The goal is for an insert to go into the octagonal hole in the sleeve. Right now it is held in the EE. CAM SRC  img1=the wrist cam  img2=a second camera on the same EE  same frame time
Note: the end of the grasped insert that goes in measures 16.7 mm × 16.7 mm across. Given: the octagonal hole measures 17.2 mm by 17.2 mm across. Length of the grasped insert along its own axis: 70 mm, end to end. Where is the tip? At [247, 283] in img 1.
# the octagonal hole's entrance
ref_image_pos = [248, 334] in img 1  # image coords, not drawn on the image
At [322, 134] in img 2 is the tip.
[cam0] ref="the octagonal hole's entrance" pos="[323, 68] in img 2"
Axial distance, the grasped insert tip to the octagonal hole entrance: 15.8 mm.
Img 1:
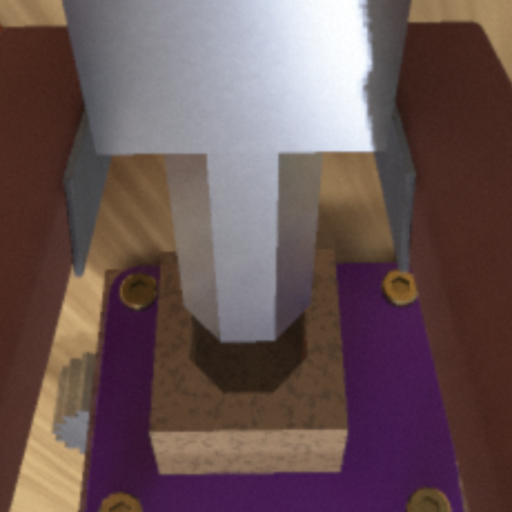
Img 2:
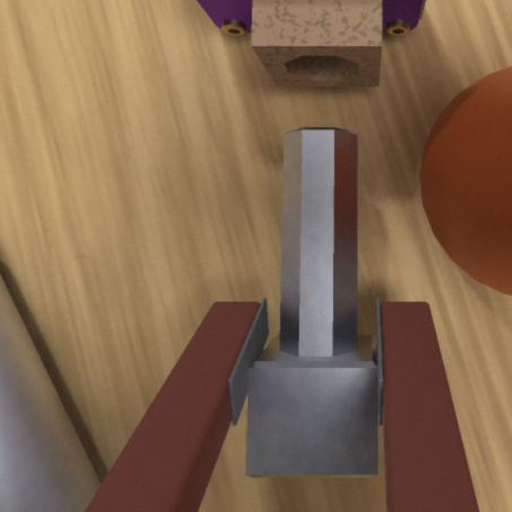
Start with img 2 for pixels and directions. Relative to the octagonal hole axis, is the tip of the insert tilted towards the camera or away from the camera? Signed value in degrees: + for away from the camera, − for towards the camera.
0
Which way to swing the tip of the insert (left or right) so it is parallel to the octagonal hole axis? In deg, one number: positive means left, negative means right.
0
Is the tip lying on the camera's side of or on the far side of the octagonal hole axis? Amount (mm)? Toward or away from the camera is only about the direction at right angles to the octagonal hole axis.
0.1 mm to the far side
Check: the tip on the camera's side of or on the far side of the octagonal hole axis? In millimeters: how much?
0.1 mm to the far side
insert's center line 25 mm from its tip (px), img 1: [244, 182]
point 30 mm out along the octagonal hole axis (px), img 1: [245, 230]
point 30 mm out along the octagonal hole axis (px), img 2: [321, 194]
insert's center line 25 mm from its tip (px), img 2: [321, 241]
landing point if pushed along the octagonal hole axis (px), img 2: [322, 68]
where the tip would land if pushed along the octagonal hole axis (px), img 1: [248, 333]
